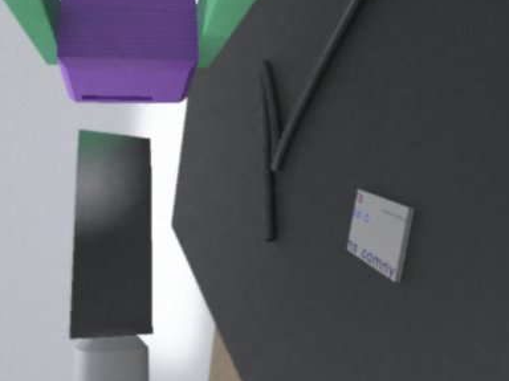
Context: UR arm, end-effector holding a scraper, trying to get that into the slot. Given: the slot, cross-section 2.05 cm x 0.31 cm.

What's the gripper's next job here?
Roll the scraper 19° counterclockwise, as seen from its tail end. Move the scraper 0.0160 m away from the camera. Then slide it straight in.
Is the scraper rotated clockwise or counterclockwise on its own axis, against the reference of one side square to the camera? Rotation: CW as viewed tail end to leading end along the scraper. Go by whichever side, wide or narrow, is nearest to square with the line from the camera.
Clockwise
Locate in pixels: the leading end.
(115, 134)
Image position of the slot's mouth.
(117, 98)
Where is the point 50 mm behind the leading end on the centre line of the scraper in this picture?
(111, 359)
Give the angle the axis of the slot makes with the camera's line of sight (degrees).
66°
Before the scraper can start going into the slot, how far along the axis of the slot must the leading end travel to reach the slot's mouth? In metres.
0.0165 m
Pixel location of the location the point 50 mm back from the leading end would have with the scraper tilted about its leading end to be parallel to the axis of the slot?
(111, 359)
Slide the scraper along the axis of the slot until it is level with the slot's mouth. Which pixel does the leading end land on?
(116, 72)
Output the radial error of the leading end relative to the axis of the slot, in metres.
0.0160 m
